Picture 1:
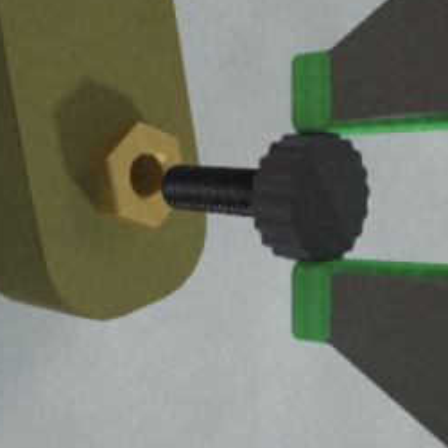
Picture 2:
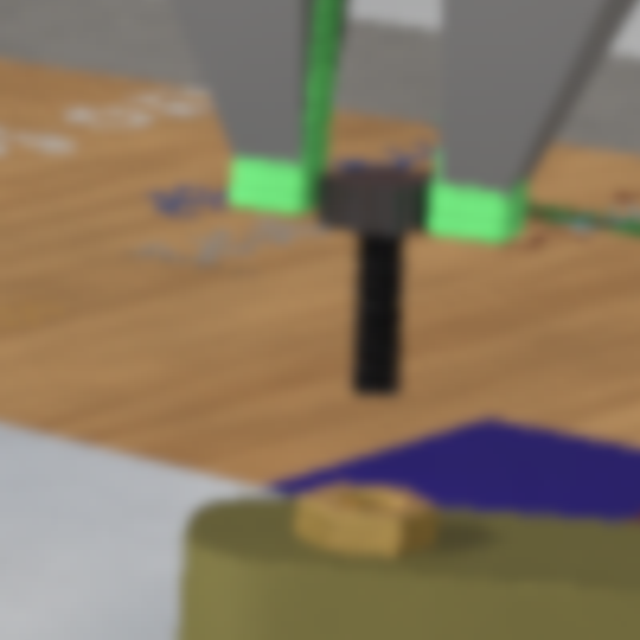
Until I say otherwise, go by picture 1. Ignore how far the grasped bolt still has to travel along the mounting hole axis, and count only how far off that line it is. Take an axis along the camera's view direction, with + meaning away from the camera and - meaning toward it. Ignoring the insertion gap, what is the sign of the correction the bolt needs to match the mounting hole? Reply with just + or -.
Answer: +

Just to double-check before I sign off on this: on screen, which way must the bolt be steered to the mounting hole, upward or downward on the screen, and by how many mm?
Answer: Upward, 1.5 mm

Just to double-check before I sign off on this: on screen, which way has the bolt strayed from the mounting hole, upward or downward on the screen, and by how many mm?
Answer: Downward, 1.5 mm

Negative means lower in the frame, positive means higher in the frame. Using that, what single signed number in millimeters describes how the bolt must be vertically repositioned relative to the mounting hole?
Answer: +1.5 mm

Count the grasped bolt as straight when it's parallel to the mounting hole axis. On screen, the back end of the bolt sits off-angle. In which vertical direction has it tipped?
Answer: Down
